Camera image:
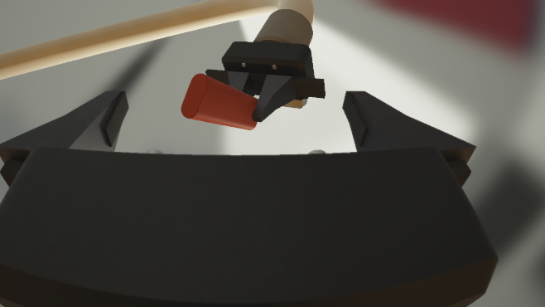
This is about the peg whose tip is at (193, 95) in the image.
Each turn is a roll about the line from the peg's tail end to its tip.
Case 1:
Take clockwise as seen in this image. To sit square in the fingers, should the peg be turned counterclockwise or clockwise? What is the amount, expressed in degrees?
counterclockwise, 12 degrees
